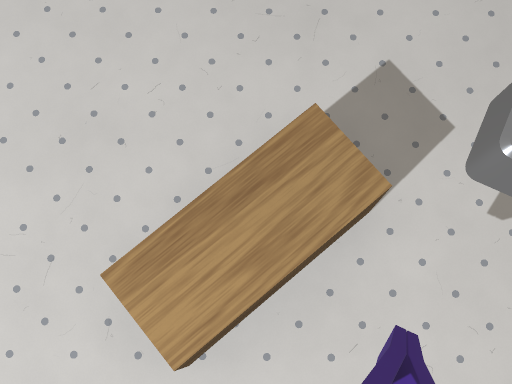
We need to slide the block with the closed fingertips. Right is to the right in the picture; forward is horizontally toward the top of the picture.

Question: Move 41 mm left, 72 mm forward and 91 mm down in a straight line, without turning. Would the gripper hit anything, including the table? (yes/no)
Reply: yes
